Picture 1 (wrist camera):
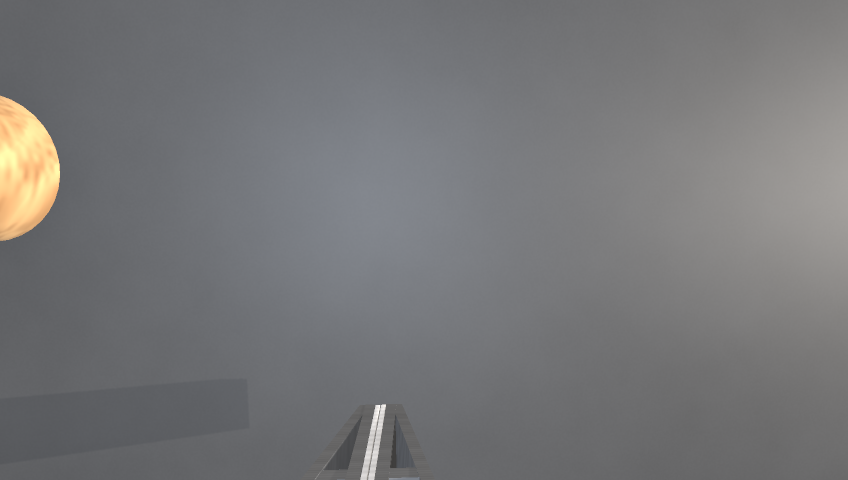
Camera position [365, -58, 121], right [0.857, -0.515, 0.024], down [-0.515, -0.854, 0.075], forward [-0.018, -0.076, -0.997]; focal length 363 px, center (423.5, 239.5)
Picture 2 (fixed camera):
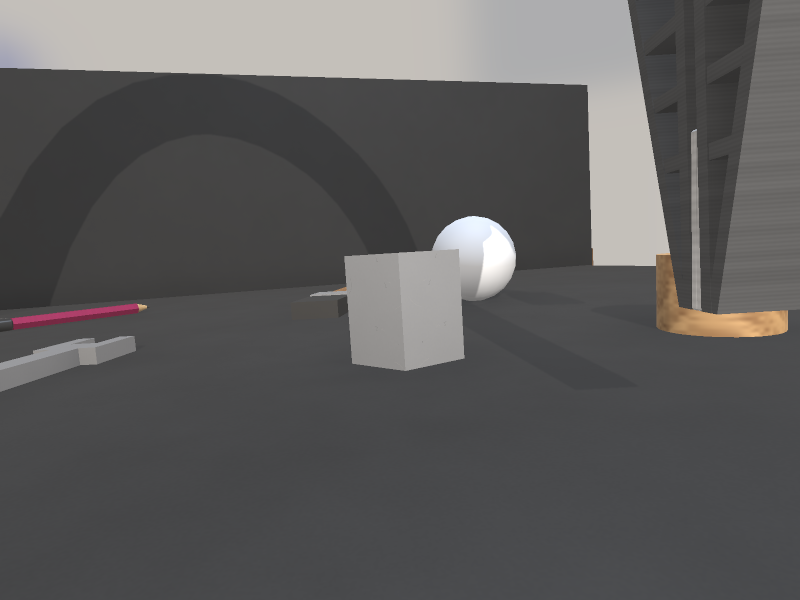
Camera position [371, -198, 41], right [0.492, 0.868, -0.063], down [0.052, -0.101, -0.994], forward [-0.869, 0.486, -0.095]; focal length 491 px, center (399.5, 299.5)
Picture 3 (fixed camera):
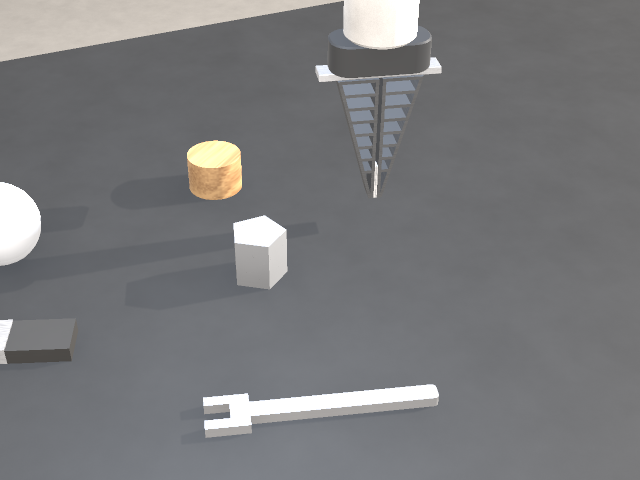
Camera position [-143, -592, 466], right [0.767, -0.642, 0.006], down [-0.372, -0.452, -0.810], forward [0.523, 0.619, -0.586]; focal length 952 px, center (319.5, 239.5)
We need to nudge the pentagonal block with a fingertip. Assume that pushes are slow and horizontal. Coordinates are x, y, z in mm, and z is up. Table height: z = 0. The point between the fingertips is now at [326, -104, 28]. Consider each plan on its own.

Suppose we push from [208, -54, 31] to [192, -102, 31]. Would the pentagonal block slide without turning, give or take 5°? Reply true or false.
false

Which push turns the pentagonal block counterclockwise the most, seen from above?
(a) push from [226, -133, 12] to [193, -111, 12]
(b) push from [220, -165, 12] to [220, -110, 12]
(b)

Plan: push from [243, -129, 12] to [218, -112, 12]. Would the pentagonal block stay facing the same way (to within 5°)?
Yes.

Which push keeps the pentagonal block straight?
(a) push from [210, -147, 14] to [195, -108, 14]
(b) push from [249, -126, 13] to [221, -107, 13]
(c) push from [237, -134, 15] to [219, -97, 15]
(b)

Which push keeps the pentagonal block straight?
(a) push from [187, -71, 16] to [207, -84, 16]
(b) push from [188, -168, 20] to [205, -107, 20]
(b)
